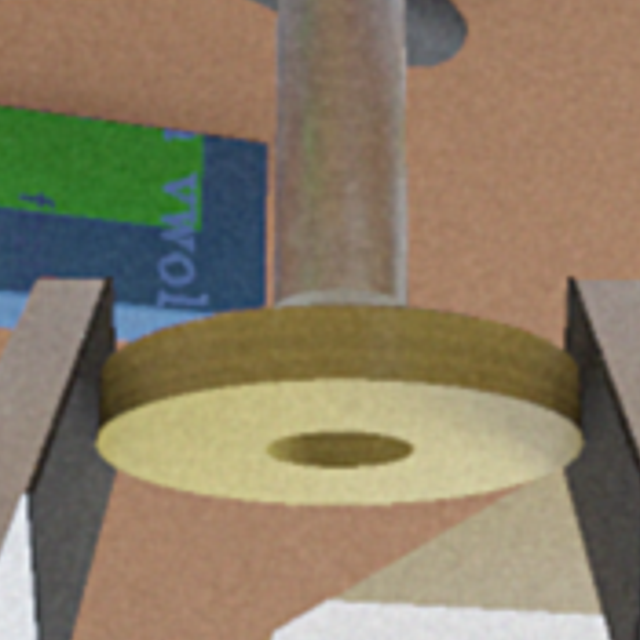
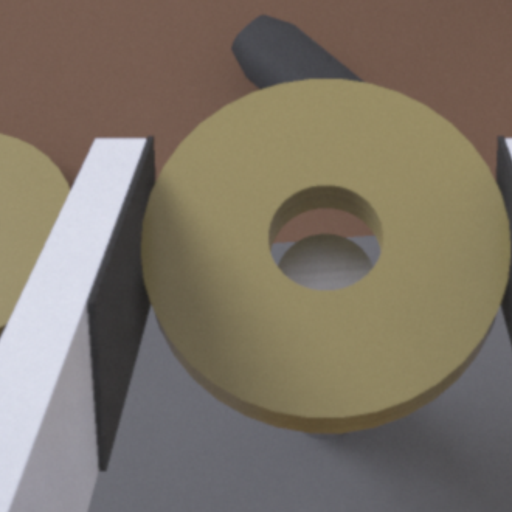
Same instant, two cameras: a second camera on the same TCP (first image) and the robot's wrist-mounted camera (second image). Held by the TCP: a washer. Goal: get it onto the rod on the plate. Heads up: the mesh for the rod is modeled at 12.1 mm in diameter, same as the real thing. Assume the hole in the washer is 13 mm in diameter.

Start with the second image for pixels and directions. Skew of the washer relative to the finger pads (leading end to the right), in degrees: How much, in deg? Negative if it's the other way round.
0
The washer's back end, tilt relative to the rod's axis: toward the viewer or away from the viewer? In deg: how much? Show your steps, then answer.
If it were straight, the washer would be seen about 23° from end-on
It's seen about 23° from end-on
Its back end leans 23 - 23 = 0°
Final answer: 0°
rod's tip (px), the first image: (340, 313)
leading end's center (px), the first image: (340, 381)
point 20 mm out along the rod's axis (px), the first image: (340, 535)
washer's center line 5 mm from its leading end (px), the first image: (340, 436)
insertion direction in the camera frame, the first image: [0.00, -0.93, 0.36]
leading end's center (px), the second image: (325, 258)
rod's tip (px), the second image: (325, 279)
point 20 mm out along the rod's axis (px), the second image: (325, 208)
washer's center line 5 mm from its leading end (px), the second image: (325, 241)
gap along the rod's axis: 6.4 mm
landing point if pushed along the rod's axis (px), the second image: (325, 279)
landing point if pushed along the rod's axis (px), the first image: (340, 313)
